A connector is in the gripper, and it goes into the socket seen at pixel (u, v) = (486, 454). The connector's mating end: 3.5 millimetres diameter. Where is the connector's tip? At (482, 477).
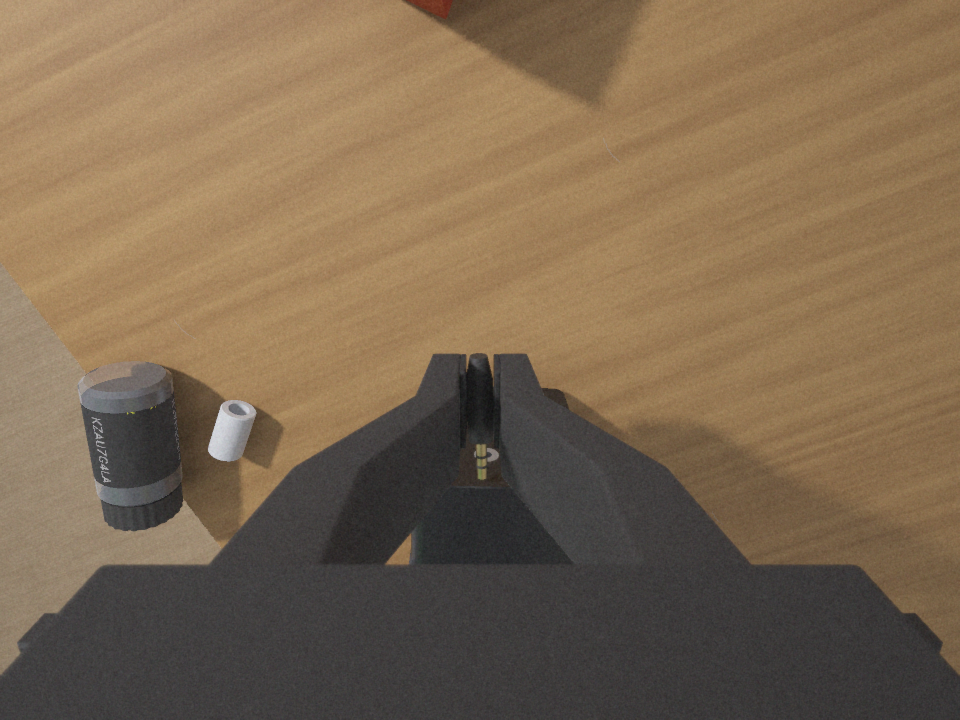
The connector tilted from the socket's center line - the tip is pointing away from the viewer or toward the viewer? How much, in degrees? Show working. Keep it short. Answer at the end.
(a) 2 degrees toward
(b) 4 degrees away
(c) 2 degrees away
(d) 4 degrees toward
Tip at (482, 477)
30 mm back along its center line: (479, 390)
If it were straight, that would be at (487, 393)
The difference has a component of 3.0 px away from the viewer
At about 1.53 px/mm, that's 3.0 / 1.53 = 2.0 mm
Its rear end leans asin(2.0 / 30) = 4° that way, so its tip points toward the viewer
=> d
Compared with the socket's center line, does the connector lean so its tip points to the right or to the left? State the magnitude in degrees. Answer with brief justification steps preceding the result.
Tip at (482, 477)
30 mm back along its center line: (479, 390)
If it were straight, that would be at (487, 393)
The difference has a component of 7.8 px to the left
At about 3.37 px/mm, that's 7.8 / 3.37 = 2.3 mm
Its rear end leans asin(2.3 / 30) = 4° that way, so its tip points to the right
=> Right, 4 degrees
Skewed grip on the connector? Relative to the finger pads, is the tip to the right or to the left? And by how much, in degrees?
Right, 2 degrees
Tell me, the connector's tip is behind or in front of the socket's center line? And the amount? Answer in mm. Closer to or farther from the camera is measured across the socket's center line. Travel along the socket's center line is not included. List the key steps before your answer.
Tip at (482, 477), socket at (486, 454)
Gap along the axis ≈ 2.6 mm
Pushed straight in, it lands at (481, 484)
Its miss has a component of 30.3 px toward the viewer
Scale that way ≈ 1.74 px/mm
Offset = 30.3 / 1.74 = 17.4 mm
=> In front, 17.4 mm
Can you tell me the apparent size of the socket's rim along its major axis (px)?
11 px
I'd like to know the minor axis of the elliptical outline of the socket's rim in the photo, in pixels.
6 px
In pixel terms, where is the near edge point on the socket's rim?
(486, 457)
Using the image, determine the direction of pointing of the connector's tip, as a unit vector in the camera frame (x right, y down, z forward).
[0.03, 0.94, 0.34]
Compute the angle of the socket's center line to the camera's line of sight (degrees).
57 degrees
